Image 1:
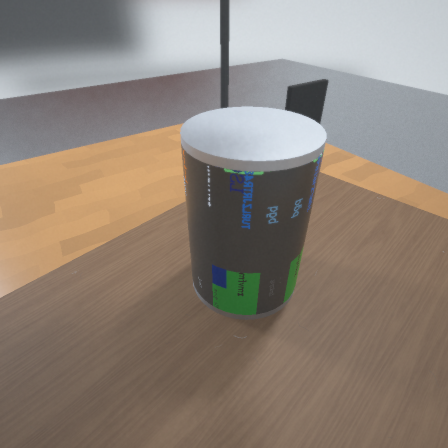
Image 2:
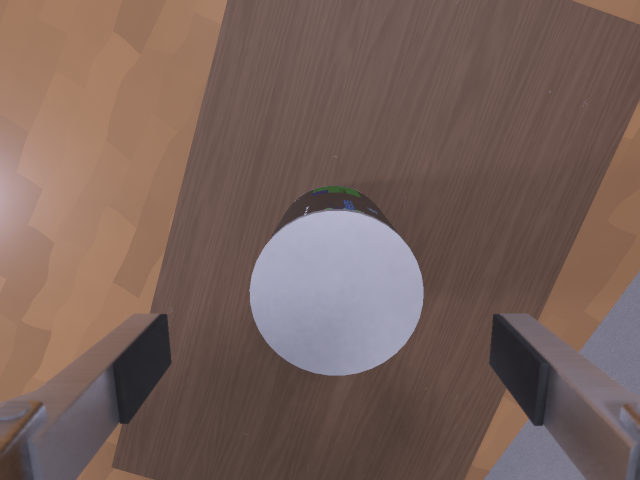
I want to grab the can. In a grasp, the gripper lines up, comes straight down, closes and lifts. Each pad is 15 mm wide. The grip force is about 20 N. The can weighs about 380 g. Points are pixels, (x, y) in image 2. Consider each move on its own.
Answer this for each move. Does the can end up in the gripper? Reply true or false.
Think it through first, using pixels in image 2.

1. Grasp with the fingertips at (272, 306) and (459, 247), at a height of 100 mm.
Way in: a finger hits the can at (274, 329).
Answer: false

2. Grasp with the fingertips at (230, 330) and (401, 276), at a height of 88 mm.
Way in: a finger hits the can at (406, 276).
Answer: false

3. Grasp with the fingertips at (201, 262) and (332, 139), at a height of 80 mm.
Way in: clear.
Between the pads: nothing. They close 5 mm to the side of it.
Answer: false

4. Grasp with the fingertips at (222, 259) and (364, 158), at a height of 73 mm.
Way in: clear.
The fingers overlap it by 37 mm from their tips.
They meet a corner or a slope.
That's too steep for friction to hold.
Answer: false

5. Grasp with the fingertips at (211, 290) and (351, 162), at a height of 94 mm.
Way in: clear.
The fingers overlap it by 16 mm from their tips.
They meet a corner or a slope.
That's too steep for friction to hold.
Answer: false

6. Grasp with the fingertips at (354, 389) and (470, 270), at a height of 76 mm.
Way in: clear.
Between the pads: nothing. They close 6 mm to the side of it.
Answer: false
